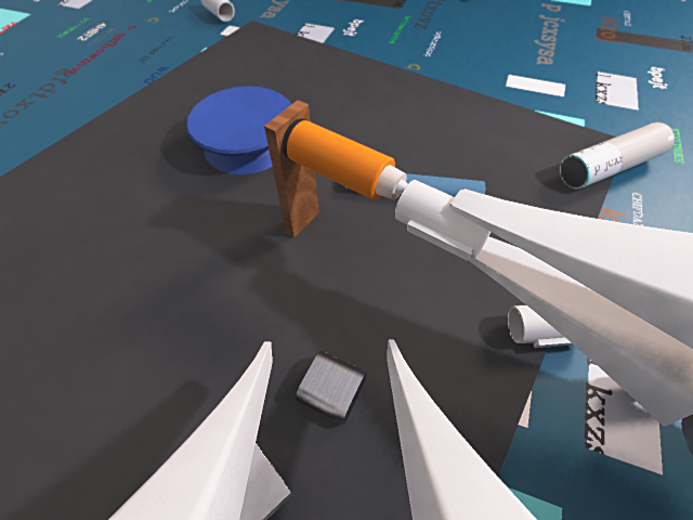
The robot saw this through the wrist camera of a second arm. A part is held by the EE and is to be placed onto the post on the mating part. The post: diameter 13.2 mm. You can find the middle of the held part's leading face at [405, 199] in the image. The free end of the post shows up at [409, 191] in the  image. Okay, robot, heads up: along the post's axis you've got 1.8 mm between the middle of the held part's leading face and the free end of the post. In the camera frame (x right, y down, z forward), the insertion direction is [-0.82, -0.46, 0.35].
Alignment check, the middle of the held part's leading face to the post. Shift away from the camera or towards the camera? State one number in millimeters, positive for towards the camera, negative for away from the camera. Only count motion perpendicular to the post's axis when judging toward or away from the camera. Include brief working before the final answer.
Leading end at [405, 199], post at [409, 191]
Gap along the axis ≈ 1.8 mm
Pushed straight on, it lands at [401, 198]
Its miss has a component of 4.3 px towards the camera
Scale that way ≈ 0.72 px/mm
Offset = 4.3 / 0.72 = 6.0 mm
Final answer: -6.0

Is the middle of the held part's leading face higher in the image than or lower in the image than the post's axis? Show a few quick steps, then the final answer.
Leading end at [405, 199], post at [409, 191]
Gap along the axis ≈ 1.8 mm
Pushed straight on, it lands at [401, 198]
Its miss has a component of 9.0 px down in the image
Scale that way ≈ 2.51 px/mm
Offset = 9.0 / 2.51 = 3.6 mm
Final answer: Lower

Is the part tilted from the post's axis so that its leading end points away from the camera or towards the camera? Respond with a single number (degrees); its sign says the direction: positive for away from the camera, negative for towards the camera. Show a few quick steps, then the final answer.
If it were straight, the part would be seen about 73° from end-on
It's seen about 73° from end-on
Its tail end leans 73 - 73 = 0°
Final answer: 0
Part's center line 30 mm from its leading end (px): [475, 232]
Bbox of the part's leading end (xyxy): [394, 179, 416, 219]
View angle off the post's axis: 73°
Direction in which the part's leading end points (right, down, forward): [-0.82, -0.45, 0.35]
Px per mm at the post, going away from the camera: 0.7
